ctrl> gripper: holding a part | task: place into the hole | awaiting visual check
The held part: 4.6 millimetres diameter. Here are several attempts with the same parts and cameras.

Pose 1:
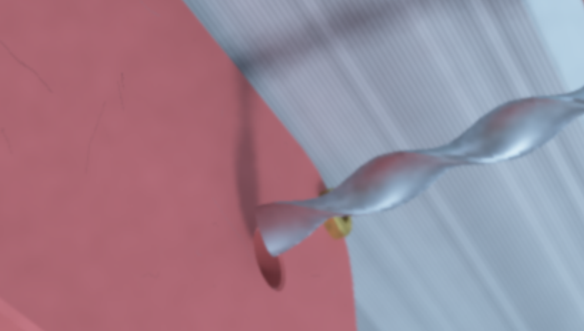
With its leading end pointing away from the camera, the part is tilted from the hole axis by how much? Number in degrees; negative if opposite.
-2

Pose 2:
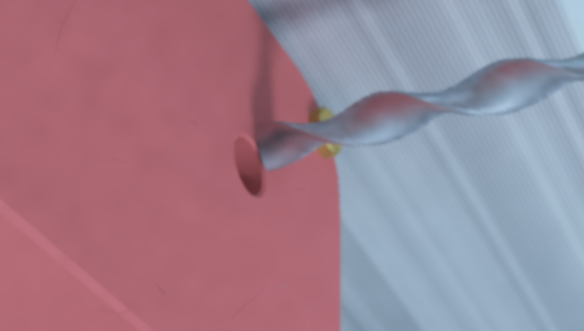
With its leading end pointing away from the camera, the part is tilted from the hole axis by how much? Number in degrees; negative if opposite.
3

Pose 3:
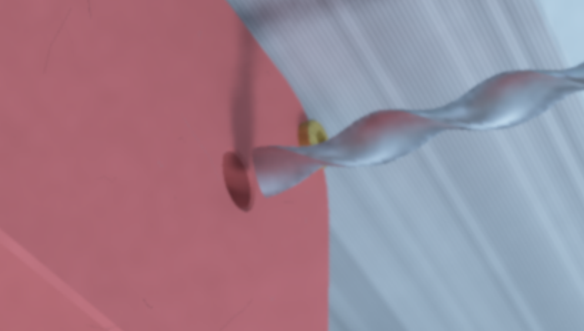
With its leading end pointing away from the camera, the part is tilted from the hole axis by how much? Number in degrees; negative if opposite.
0

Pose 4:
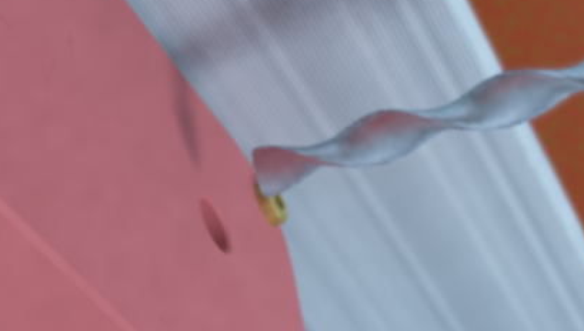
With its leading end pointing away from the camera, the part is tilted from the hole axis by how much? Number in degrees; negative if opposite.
10

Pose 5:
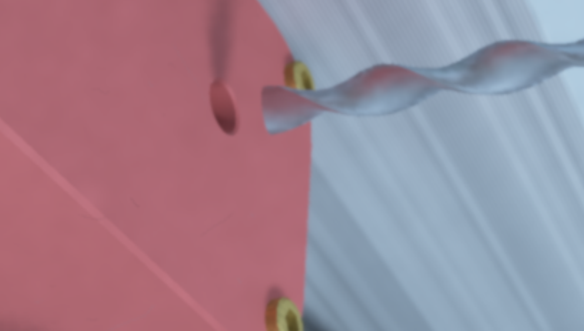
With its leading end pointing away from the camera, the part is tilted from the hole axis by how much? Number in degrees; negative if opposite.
5
